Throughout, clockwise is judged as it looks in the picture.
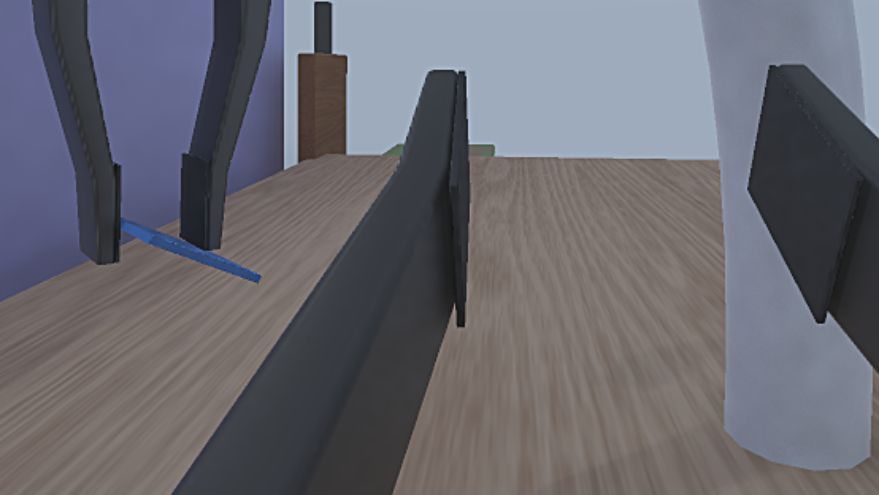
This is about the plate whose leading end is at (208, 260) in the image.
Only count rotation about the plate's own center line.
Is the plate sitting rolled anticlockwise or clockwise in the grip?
clockwise

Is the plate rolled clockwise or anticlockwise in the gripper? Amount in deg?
clockwise, 27°
